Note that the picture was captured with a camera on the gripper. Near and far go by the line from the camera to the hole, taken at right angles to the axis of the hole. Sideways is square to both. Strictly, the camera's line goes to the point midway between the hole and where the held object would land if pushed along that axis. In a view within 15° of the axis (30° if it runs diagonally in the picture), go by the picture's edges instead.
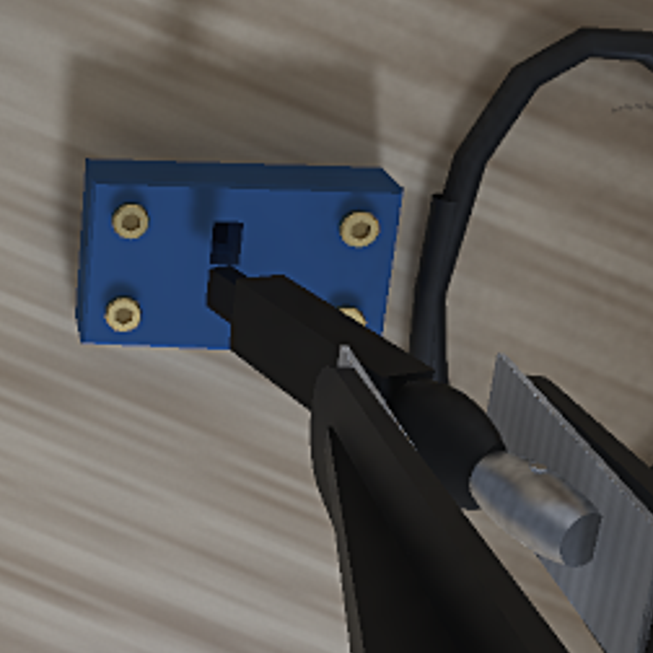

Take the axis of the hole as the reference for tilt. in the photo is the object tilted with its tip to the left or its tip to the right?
left

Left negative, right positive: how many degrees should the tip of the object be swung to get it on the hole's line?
18°

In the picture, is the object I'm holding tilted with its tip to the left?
Yes

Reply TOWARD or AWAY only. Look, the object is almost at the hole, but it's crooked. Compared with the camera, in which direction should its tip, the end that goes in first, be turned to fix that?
AWAY

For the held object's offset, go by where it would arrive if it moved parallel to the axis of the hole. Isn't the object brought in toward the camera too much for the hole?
No

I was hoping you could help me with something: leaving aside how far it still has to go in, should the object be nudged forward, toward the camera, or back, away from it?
forward

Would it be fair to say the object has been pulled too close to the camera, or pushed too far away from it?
pushed

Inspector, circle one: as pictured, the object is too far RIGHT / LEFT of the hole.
Left

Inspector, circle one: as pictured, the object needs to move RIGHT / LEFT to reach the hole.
Right

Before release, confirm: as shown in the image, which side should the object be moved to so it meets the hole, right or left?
Right
